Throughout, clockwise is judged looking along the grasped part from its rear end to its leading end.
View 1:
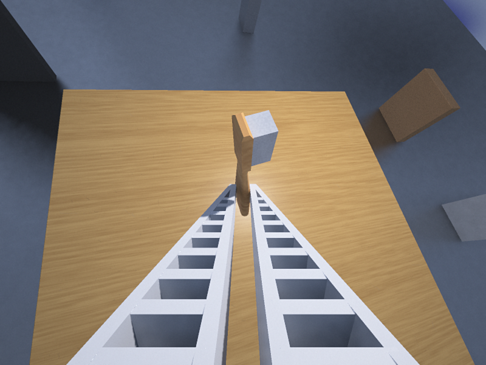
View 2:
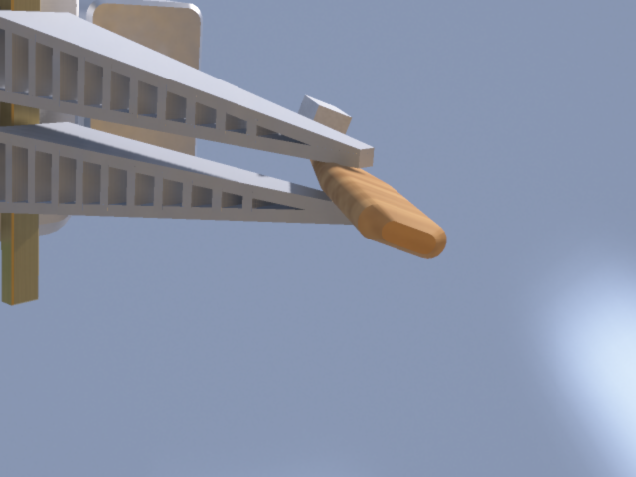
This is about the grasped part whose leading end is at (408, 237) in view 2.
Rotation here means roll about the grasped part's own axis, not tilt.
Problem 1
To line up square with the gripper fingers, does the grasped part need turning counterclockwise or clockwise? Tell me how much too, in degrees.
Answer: 18° clockwise
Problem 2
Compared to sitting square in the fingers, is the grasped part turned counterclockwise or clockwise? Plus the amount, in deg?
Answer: 18° counterclockwise
